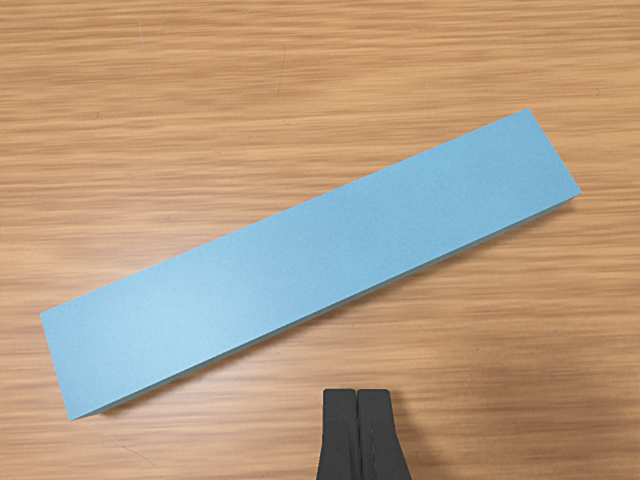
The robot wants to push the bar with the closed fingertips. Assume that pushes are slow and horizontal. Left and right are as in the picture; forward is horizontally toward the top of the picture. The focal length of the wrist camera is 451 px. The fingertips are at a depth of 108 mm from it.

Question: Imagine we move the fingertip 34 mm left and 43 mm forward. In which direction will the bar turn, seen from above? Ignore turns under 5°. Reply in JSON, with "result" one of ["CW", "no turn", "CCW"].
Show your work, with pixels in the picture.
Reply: The push goes from [355, 407] to [223, 233].
In the picture, it goes mostly up.
The center of mass is at [318, 257].
The push's line passes left of the center of mass.
Pushing up, left of the center of mass, turns it clockwise.
Answer: {"result": "CW"}
